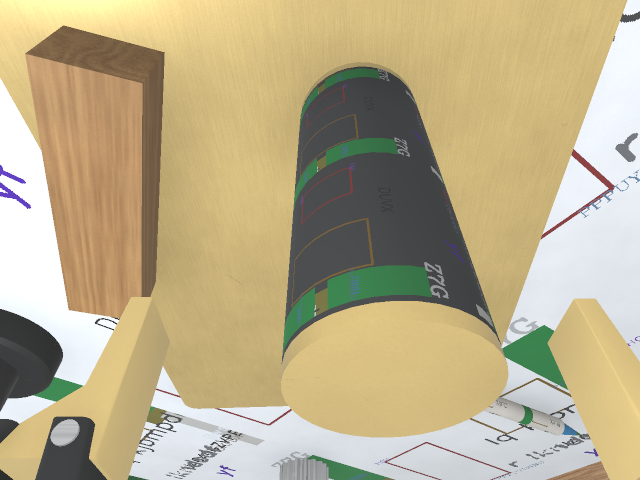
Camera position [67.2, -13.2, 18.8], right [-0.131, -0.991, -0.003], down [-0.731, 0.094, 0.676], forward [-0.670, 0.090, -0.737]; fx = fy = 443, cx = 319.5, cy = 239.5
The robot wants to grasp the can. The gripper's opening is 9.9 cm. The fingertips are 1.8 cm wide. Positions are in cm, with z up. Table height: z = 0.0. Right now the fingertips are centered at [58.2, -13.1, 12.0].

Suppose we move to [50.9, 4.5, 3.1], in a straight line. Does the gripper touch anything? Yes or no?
Yes
